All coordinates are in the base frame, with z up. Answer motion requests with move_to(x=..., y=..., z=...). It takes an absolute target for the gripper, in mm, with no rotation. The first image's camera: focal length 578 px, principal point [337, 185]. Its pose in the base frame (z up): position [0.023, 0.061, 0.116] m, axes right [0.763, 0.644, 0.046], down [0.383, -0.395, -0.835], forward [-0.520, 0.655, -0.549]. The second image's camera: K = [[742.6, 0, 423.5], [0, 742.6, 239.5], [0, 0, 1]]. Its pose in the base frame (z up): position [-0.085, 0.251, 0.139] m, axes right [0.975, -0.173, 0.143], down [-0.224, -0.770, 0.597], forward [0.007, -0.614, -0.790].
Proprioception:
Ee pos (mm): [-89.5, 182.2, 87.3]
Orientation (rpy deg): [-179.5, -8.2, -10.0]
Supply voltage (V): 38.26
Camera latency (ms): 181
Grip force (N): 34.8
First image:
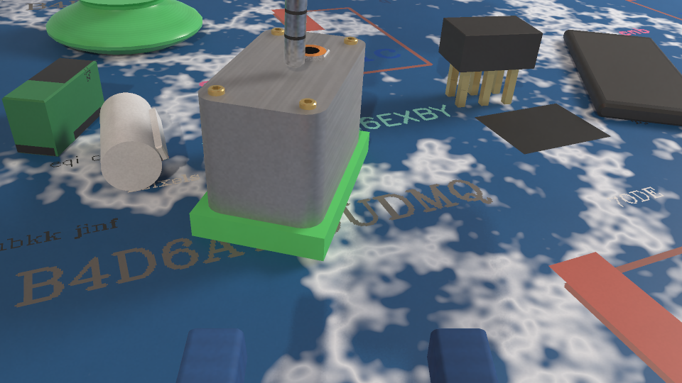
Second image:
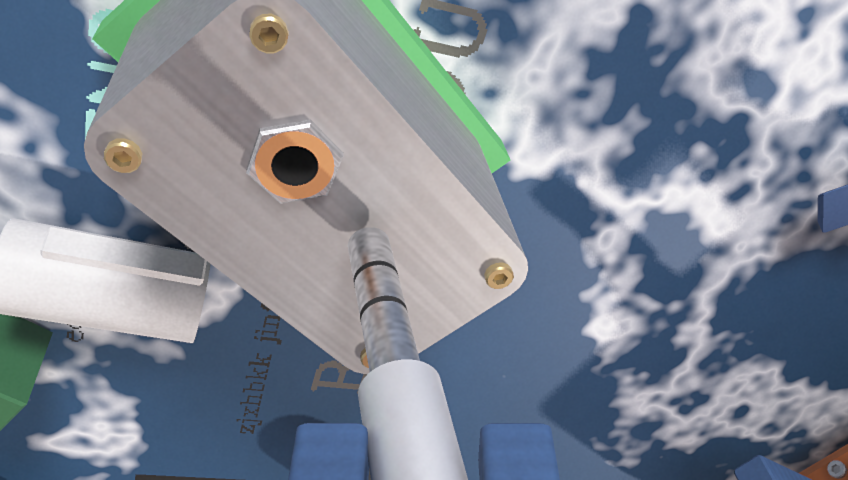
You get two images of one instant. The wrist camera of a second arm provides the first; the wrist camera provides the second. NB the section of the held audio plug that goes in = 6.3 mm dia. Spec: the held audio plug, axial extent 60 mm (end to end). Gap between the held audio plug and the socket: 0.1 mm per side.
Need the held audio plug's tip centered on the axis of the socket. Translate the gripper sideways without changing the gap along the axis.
move_to(x=-96.6, y=197.0, z=87.3)
